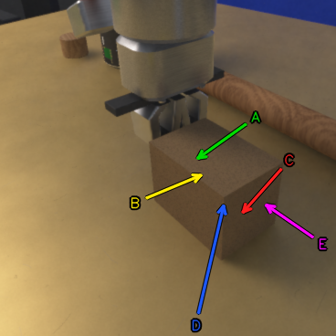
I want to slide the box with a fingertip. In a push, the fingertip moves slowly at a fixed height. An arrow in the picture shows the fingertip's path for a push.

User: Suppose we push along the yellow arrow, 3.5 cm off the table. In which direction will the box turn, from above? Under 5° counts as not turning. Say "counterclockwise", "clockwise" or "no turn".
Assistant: no turn
